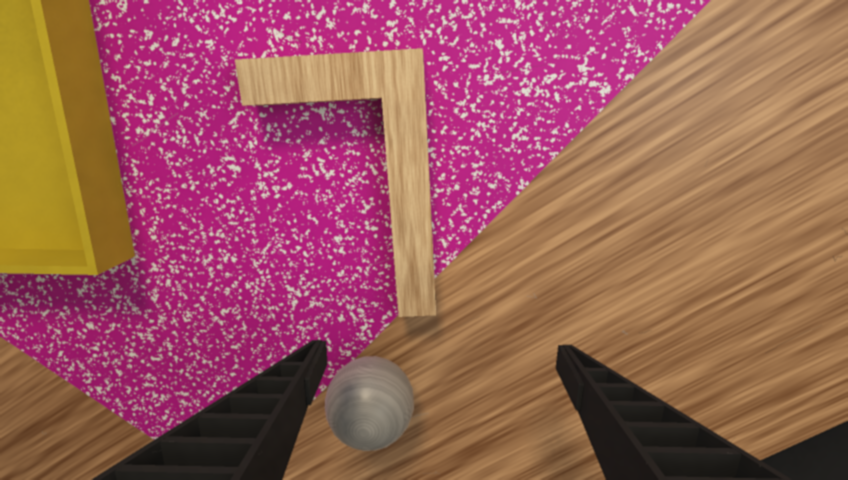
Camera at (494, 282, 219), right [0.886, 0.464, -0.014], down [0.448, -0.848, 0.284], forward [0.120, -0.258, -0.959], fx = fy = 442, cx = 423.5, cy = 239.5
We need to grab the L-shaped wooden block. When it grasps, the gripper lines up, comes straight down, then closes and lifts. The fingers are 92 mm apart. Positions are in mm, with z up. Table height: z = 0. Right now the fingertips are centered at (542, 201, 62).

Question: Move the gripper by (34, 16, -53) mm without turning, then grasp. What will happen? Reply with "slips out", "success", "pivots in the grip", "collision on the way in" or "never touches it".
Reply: collision on the way in
